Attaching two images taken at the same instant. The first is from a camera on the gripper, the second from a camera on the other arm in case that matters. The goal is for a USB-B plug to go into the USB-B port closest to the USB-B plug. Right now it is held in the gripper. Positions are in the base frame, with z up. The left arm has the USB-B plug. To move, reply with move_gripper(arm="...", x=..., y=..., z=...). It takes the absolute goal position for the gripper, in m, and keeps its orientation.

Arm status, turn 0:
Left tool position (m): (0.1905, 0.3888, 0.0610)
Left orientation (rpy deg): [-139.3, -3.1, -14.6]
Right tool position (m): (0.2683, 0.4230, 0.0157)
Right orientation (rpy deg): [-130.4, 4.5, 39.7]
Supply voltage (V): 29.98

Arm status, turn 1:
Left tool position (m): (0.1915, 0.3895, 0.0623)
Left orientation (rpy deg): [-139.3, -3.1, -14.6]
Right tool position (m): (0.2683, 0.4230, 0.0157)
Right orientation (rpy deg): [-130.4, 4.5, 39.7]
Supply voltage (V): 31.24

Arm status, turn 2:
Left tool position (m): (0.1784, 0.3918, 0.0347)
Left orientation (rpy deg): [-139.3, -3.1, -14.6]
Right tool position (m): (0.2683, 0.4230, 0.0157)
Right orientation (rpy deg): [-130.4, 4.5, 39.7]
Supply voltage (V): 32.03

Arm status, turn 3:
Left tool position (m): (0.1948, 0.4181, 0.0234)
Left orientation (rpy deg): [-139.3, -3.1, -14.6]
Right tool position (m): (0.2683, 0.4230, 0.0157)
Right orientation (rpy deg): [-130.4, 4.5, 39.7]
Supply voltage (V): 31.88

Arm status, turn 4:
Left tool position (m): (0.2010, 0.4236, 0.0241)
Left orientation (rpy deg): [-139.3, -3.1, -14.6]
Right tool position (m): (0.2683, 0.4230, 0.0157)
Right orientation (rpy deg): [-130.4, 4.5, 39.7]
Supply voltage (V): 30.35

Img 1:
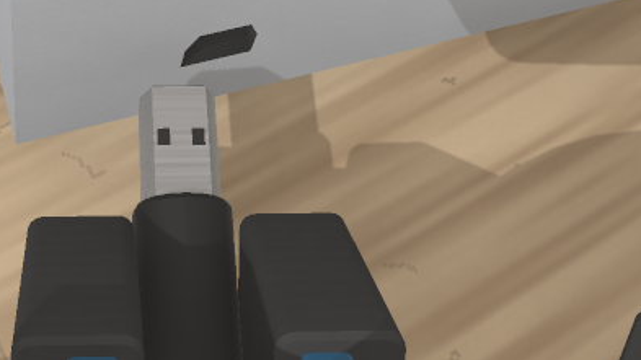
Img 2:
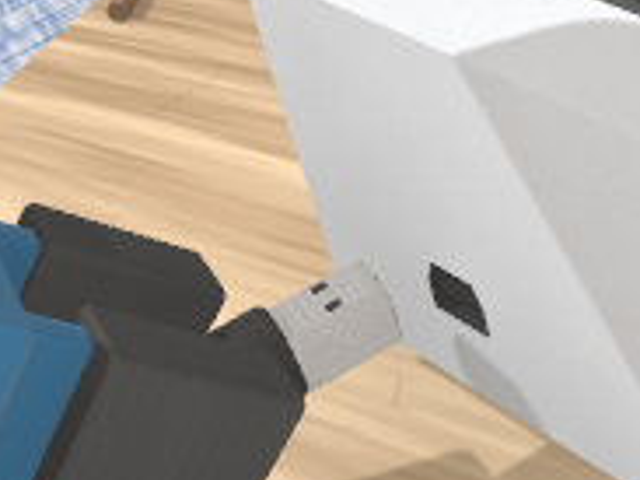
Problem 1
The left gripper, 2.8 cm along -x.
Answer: move_gripper(arm="left", x=0.1730, y=0.4236, z=0.0241)
